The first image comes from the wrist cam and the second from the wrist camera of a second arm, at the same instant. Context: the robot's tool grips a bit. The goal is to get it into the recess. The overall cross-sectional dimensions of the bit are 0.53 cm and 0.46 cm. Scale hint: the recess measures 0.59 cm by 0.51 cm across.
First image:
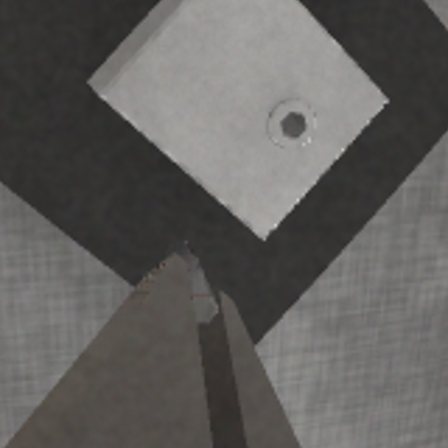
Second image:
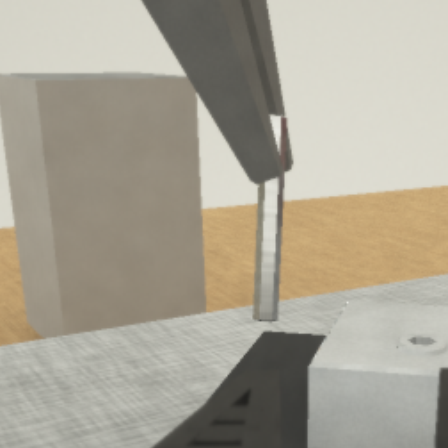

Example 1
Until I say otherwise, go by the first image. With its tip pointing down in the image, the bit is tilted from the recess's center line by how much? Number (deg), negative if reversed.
9
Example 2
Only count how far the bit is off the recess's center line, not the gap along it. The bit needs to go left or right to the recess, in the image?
Right
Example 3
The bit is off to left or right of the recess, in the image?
Left
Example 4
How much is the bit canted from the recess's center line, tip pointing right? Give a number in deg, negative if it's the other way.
9
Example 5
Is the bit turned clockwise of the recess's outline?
No.
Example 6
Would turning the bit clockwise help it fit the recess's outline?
Yes.
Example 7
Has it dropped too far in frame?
Yes
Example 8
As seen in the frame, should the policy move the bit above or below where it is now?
Above
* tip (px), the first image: [179, 250]
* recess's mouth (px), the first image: [293, 125]
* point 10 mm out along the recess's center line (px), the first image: [314, 136]
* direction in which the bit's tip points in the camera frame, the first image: [-0.08, -0.14, 0.99]
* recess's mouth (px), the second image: [422, 340]
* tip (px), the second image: [265, 320]
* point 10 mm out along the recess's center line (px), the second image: [425, 292]
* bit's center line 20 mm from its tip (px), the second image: [269, 222]
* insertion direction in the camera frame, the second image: [-0.01, 0.92, 0.40]
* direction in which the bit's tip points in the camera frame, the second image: [-0.05, 0.98, 0.18]
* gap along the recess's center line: 1.7 mm
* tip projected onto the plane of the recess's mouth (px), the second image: [265, 328]
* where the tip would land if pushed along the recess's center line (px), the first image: [177, 247]
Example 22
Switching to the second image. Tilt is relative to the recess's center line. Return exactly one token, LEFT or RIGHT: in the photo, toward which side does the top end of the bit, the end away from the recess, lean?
RIGHT
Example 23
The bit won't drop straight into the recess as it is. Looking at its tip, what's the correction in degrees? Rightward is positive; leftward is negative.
+2°
